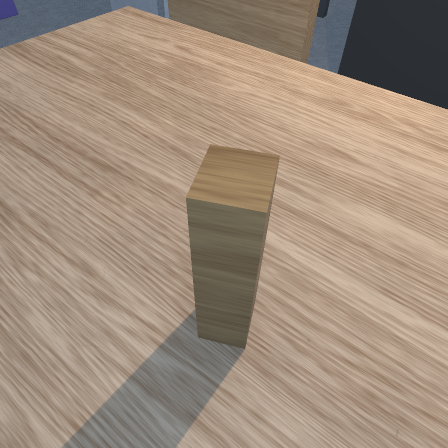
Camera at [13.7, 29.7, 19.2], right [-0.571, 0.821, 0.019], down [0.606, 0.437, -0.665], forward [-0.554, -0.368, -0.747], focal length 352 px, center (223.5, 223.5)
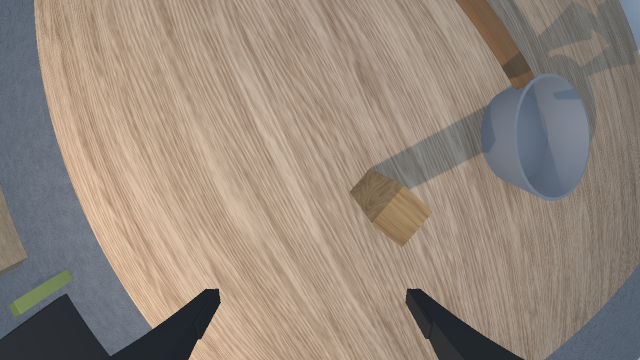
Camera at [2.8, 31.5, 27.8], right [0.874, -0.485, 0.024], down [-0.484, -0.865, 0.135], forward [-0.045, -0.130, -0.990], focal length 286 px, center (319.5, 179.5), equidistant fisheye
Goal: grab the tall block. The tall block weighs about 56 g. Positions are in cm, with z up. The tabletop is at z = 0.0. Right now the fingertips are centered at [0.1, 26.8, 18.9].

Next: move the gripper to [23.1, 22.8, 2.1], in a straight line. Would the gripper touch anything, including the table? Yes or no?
Yes

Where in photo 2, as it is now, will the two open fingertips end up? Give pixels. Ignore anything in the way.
[493, 124] and [537, 129]

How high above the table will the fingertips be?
2.1 cm

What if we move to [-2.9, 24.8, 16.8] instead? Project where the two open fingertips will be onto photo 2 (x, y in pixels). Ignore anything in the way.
[210, 326] and [352, 331]

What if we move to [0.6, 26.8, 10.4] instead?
[266, 224] and [372, 223]

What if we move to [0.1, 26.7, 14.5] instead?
[246, 252] and [380, 252]

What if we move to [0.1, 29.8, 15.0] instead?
[210, 203] and [354, 204]
